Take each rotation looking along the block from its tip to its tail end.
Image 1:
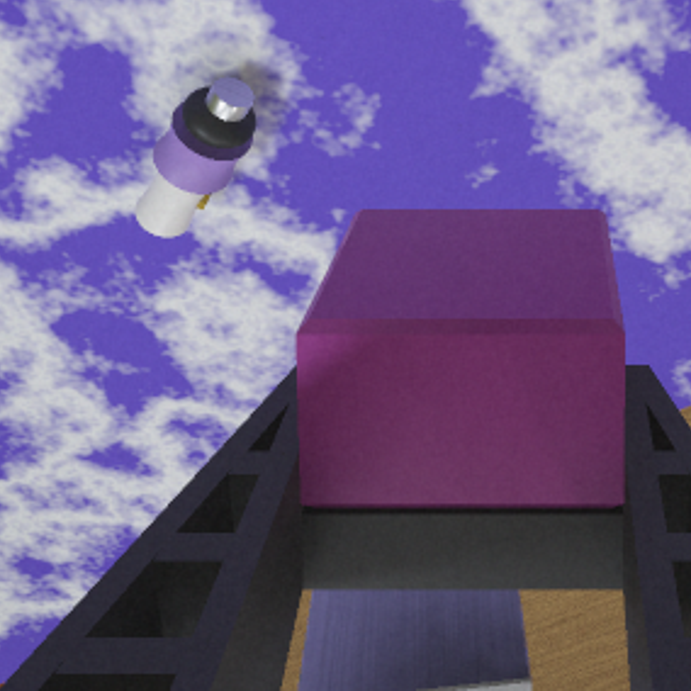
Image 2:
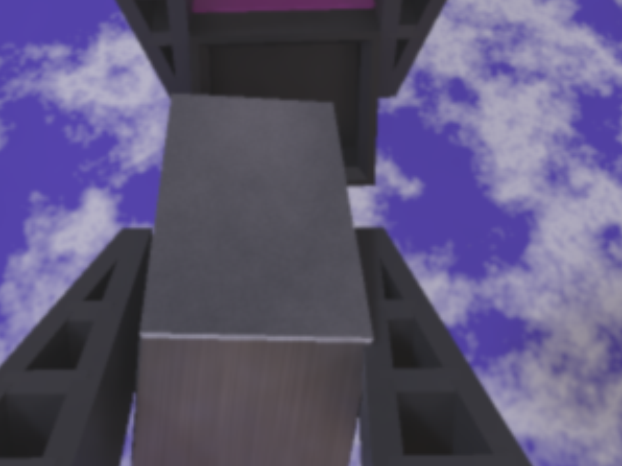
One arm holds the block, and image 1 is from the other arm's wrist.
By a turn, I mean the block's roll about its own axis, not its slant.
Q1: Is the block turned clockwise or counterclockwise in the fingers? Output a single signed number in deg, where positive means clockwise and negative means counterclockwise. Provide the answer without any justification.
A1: -7
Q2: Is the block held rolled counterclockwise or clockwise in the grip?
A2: Counterclockwise
